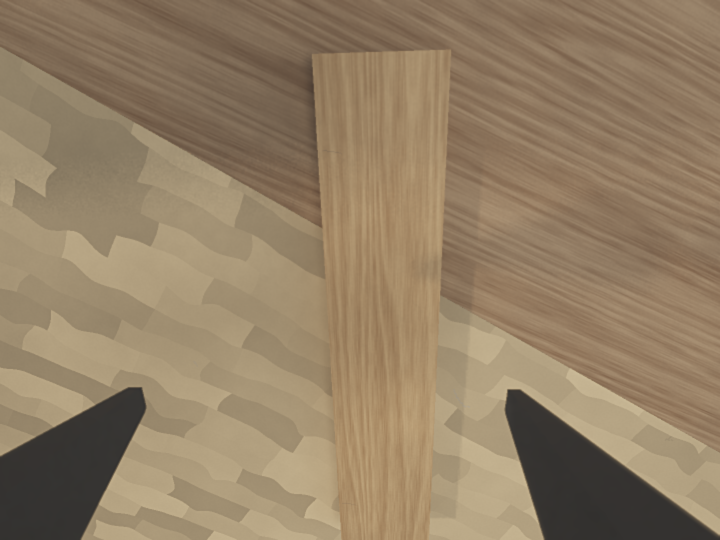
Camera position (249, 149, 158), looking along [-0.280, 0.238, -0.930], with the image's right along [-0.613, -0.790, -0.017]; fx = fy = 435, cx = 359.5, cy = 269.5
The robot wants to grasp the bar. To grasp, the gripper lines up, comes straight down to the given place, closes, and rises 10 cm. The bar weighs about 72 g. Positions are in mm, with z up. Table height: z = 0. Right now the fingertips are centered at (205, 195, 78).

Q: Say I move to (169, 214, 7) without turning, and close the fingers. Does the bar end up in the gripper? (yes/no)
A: yes
